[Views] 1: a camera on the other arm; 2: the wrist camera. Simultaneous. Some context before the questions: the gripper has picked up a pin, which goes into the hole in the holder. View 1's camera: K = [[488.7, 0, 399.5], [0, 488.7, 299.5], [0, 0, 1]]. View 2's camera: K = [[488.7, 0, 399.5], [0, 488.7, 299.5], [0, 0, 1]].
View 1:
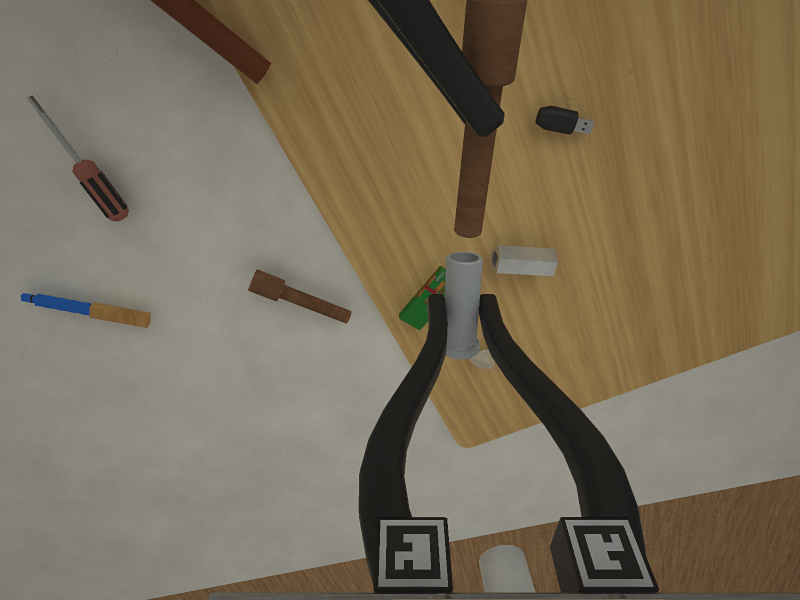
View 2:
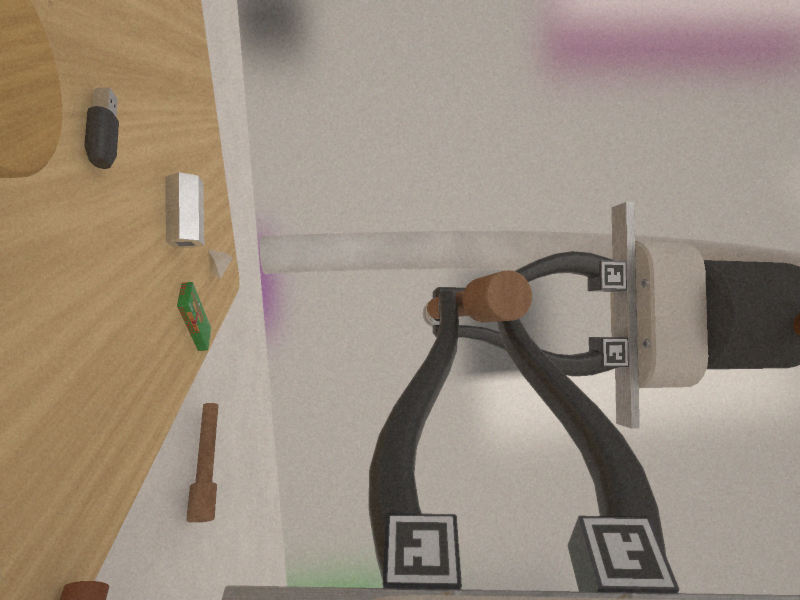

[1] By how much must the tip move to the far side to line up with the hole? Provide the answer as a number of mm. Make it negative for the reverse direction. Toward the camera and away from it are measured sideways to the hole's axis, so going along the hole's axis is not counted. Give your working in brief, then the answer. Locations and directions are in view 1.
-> Tip at [467, 230], hole at [464, 257]
Gap along the axis ≈ 10.0 mm
Pushed straight in, it lands at [466, 255]
Its miss has a component of 2.0 px to the far side
Scale that way ≈ 0.84 px/mm
Offset = 2.0 / 0.84 = 2.4 mm
Answer: -2.4

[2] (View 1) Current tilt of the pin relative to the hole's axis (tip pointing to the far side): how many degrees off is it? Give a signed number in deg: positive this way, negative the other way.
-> 15
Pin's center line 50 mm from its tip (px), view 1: [484, 95]
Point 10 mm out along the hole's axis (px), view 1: [465, 232]
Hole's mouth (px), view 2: [440, 311]
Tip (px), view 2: [437, 308]
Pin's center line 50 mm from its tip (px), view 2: [478, 300]
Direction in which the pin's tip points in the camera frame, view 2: [-0.24, 0.07, 0.97]
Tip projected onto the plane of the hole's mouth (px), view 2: [436, 309]

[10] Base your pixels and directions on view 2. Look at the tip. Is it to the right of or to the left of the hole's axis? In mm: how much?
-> Left, 2.3 mm

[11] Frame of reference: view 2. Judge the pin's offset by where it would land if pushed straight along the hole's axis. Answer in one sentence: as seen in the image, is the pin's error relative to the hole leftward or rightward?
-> Its error is leftward.
